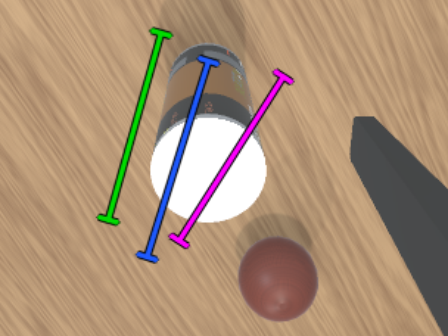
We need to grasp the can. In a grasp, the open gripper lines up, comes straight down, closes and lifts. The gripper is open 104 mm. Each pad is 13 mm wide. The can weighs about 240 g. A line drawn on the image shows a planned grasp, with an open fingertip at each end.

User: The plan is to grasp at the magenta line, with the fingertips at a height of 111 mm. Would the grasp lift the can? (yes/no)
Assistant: yes
